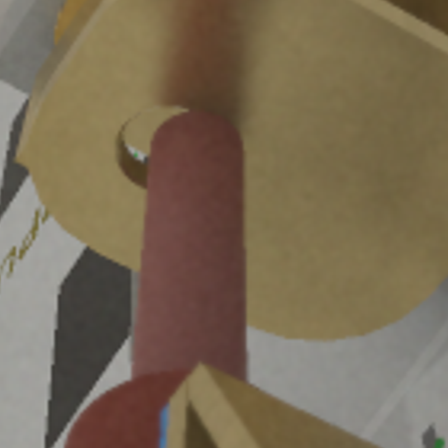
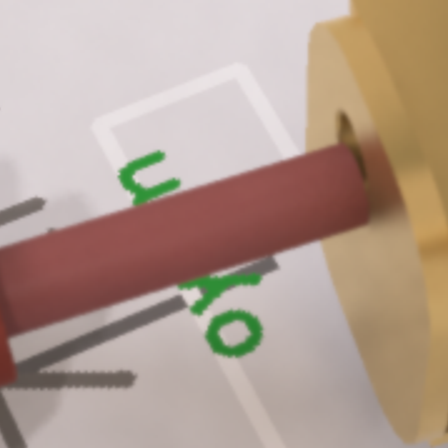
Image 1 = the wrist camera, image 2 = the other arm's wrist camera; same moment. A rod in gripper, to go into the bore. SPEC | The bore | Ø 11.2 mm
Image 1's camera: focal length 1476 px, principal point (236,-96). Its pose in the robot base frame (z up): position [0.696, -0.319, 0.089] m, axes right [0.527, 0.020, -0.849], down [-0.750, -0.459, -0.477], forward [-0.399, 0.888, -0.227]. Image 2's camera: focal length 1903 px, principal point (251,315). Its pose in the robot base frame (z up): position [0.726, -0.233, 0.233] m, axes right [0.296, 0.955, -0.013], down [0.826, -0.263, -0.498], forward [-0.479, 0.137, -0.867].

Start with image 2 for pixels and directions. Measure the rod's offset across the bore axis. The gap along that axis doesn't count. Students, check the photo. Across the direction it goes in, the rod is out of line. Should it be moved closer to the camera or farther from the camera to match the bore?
Closer
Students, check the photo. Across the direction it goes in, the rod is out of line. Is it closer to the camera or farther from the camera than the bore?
Farther
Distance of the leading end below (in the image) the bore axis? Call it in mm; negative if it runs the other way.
3.1
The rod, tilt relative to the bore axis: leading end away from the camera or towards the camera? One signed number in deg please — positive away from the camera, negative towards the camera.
1
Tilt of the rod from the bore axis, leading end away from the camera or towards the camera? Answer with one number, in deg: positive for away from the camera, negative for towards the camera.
1
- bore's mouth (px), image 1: (168,151)
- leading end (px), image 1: (197,150)
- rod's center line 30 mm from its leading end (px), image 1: (190,336)
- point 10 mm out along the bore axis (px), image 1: (163,209)
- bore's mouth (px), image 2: (351,157)
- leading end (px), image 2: (353,184)
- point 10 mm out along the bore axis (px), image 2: (271,179)
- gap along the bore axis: 0.4 mm
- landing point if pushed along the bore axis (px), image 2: (356,183)
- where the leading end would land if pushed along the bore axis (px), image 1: (197,148)
